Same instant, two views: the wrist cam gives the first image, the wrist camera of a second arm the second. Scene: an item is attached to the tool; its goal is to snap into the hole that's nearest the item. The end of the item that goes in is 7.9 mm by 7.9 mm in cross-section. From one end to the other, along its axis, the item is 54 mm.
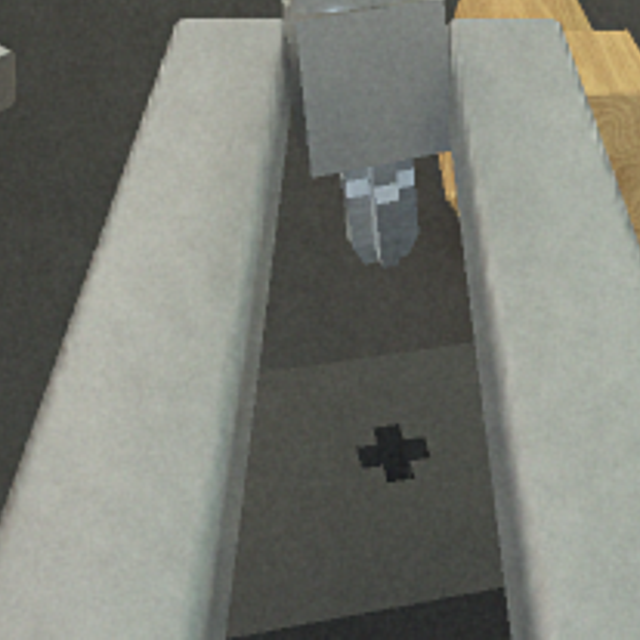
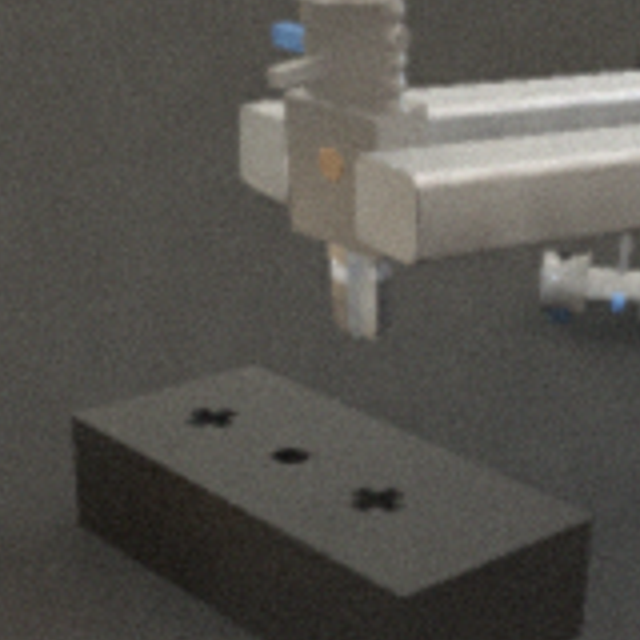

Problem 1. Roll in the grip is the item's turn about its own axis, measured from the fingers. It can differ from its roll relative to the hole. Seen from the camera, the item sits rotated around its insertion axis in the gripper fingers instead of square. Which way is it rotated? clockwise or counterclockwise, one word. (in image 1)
counterclockwise

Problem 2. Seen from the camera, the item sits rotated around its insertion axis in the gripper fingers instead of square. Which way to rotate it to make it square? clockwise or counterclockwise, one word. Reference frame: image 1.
clockwise

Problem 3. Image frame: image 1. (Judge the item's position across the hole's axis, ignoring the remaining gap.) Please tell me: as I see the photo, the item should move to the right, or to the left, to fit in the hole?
To the right

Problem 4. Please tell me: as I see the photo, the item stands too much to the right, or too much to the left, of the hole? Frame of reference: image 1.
Too much to the left

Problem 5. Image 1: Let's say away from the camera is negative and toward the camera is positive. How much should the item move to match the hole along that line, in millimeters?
+3.4 mm

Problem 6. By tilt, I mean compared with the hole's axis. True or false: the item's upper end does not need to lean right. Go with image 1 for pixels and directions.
false

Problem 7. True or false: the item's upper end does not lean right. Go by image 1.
true

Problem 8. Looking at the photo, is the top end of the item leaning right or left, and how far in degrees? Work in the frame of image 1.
Left, 5°

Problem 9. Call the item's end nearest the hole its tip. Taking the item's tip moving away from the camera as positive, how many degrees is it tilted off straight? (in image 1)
-7°
